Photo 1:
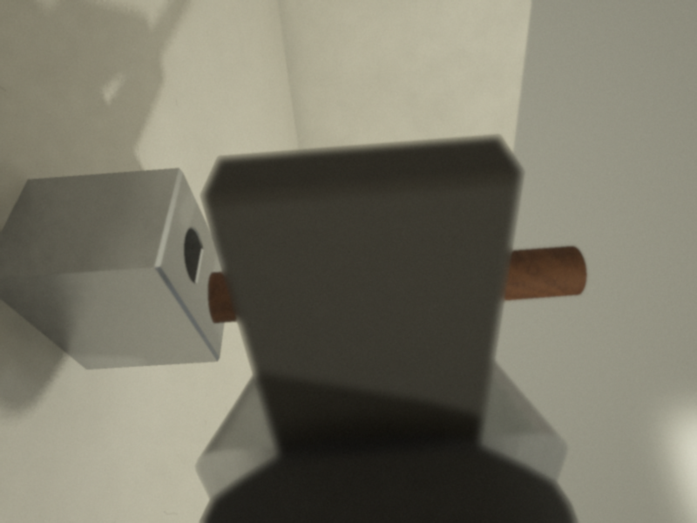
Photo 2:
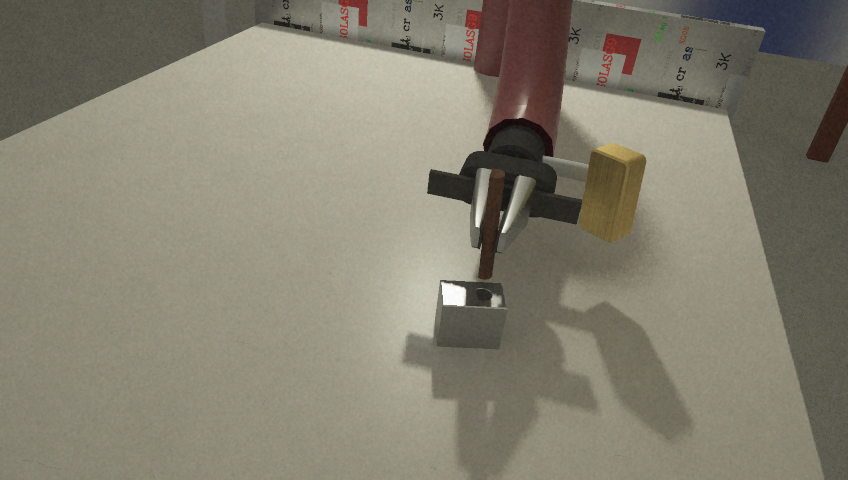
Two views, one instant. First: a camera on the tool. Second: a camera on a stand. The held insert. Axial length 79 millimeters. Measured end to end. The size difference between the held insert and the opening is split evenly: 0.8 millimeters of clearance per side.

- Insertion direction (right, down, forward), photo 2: [-0.09, 0.83, 0.55]
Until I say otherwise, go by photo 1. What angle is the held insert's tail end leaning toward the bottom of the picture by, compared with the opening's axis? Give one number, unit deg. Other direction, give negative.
-0.4
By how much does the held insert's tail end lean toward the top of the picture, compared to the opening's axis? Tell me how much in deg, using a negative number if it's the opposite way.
0.4
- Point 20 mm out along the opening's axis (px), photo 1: (278, 249)
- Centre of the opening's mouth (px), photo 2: (482, 294)
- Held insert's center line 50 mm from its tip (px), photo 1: (442, 280)
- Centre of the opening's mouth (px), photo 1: (194, 255)
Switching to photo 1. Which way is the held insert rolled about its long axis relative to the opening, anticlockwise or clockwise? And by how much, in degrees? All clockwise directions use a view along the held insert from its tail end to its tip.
Clockwise, 16.4 degrees
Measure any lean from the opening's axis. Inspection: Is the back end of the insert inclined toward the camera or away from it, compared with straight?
The back end is inclined 4.4° away from the camera.
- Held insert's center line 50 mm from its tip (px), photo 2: (491, 213)
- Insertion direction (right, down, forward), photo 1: [-1.00, 0.07, 0.04]
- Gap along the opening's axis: 7 mm
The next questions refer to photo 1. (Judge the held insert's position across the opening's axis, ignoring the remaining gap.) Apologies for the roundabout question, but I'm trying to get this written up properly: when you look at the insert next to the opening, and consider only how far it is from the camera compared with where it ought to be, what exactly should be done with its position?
Move it farther from the camera
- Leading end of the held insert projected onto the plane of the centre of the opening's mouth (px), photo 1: (183, 300)
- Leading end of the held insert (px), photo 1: (214, 298)
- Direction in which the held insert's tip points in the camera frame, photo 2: [-0.04, 0.80, 0.59]
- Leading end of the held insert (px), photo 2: (483, 274)
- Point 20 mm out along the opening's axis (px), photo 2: (487, 270)
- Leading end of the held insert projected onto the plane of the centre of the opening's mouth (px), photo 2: (482, 282)
